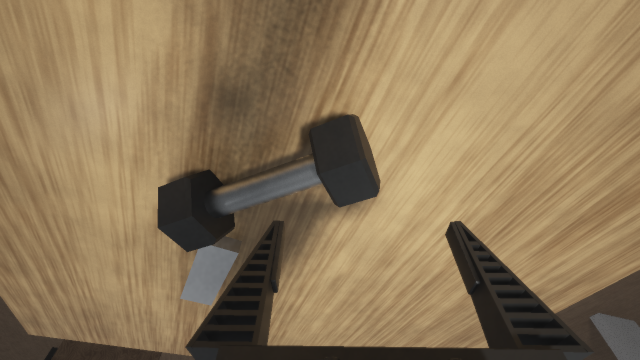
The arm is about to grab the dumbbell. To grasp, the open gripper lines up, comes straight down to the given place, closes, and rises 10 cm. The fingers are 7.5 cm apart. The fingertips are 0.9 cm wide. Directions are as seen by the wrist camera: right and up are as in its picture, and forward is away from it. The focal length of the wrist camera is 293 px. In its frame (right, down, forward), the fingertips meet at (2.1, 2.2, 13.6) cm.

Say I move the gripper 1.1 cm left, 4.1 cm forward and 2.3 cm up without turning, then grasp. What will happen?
The fingers miss it, and close on air.

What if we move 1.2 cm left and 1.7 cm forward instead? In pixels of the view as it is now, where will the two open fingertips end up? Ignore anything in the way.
(266, 221) and (410, 222)

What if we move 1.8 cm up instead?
(284, 188) and (446, 189)

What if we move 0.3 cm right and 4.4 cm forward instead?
(298, 215) and (421, 215)

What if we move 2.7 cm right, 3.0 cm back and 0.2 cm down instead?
(350, 247) and (560, 248)

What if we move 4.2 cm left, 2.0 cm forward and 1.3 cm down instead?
(211, 245) and (352, 246)

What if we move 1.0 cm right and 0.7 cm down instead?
(306, 242) and (469, 243)

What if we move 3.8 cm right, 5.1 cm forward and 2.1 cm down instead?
(354, 247) and (472, 247)
